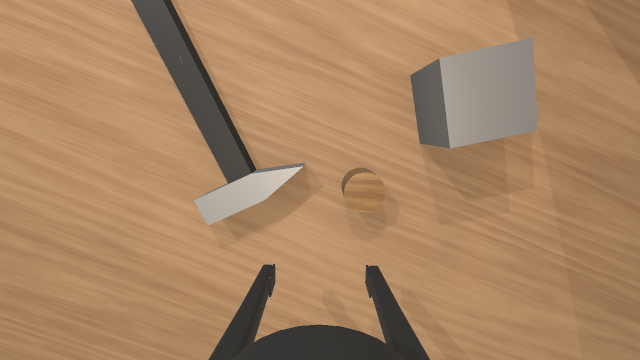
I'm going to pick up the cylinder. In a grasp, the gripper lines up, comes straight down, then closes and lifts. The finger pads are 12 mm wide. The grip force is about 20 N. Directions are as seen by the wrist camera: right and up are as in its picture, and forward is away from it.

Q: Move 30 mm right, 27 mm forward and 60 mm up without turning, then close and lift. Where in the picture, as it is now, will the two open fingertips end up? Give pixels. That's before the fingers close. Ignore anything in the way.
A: (322, 177) and (400, 178)

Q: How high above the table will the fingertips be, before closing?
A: 14 mm

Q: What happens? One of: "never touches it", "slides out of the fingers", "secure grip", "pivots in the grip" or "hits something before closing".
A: secure grip
